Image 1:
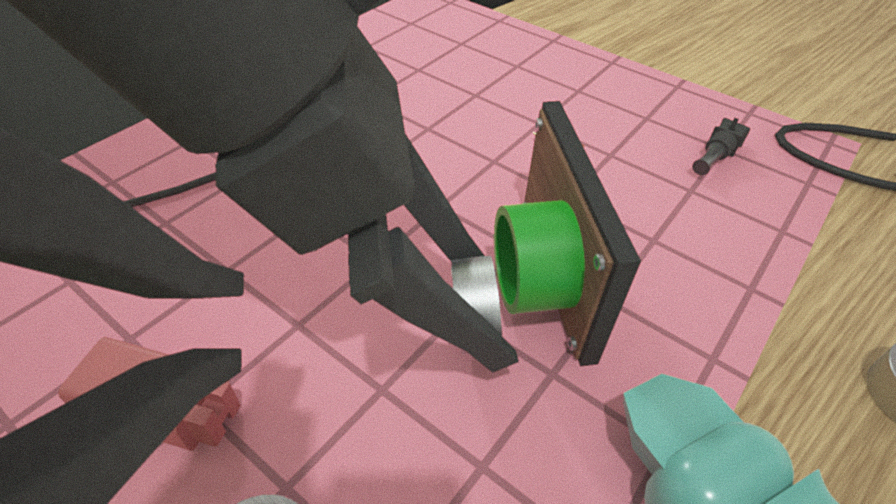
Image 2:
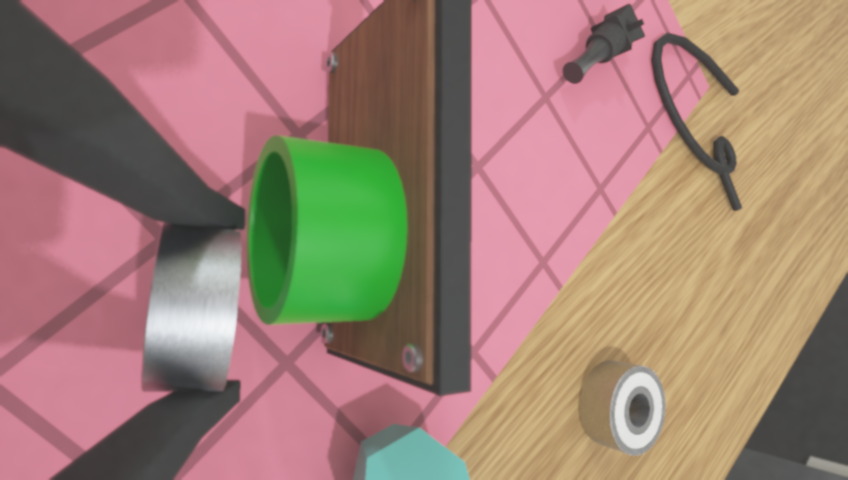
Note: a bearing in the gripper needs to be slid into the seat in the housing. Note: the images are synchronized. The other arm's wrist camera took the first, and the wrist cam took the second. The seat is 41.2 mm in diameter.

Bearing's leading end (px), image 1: [496, 301]
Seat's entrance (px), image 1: [505, 259]
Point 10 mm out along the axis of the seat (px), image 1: [484, 261]
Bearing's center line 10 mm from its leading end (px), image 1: [473, 304]
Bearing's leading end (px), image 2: [230, 308]
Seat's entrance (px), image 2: [268, 229]
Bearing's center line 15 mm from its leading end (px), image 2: [165, 305]
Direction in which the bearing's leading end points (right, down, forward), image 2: [0.90, 0.11, 0.41]
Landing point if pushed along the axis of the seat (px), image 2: [262, 307]
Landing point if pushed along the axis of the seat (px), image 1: [515, 300]

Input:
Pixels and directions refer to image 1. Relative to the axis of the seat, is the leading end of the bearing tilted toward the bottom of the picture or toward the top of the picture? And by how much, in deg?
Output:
Up, 1°

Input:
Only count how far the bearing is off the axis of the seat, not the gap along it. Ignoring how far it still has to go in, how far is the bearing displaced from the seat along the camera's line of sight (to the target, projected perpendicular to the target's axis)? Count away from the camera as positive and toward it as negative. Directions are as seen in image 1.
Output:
-10.3 mm

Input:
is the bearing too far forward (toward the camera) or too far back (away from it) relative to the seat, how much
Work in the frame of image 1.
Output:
too far forward, 10.3 mm

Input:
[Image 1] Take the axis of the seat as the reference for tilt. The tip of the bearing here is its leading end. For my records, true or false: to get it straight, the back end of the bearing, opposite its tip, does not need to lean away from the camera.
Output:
True

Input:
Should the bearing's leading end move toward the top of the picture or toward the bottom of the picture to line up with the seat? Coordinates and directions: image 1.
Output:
Up

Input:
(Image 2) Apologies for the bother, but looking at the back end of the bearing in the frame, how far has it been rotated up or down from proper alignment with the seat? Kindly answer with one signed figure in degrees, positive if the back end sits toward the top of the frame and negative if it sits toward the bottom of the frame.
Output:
+4°

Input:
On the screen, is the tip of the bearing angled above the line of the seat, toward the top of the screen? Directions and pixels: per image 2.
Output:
No
